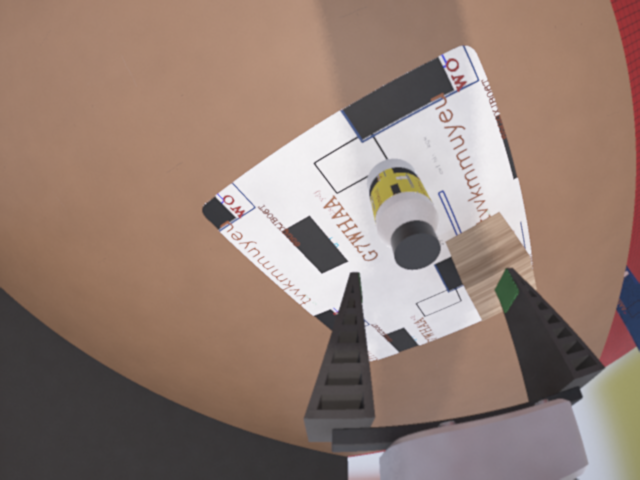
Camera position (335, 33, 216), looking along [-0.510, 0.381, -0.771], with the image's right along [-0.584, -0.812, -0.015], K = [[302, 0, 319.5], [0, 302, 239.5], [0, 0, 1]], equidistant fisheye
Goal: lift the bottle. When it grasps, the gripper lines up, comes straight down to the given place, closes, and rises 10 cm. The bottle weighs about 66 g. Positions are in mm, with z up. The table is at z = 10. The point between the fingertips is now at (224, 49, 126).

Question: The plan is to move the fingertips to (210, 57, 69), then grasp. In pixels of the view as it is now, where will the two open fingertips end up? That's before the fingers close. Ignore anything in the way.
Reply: (350, 233) and (457, 233)

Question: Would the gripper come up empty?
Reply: No

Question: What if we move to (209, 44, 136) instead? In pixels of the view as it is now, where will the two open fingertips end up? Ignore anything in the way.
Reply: (384, 314) and (517, 304)

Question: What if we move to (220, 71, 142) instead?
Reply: (323, 334) and (471, 327)
